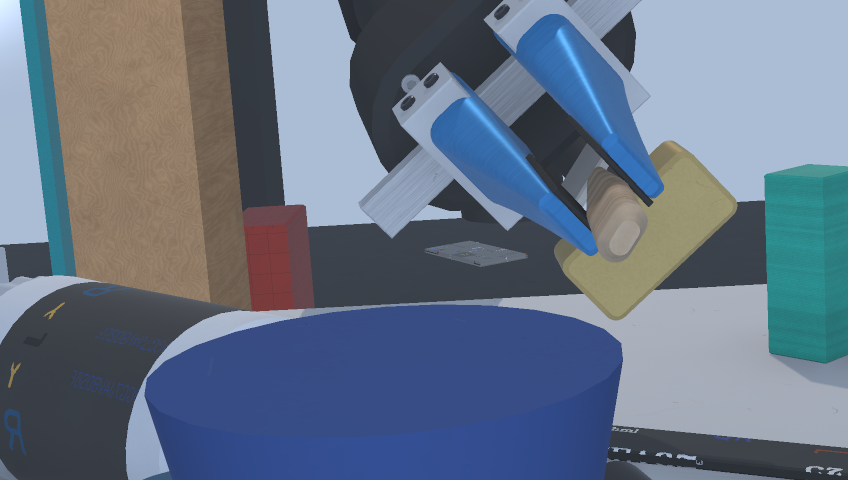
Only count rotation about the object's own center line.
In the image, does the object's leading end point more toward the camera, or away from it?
Toward

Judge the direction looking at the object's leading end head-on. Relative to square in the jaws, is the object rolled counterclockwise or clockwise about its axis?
Counterclockwise

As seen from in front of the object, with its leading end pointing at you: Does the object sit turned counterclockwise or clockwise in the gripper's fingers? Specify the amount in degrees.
Counterclockwise, 15°

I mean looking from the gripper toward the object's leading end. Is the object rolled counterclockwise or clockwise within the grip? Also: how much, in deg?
Clockwise, 15°

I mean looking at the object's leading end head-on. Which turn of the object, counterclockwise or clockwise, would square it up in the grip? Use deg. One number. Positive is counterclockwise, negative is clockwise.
-15
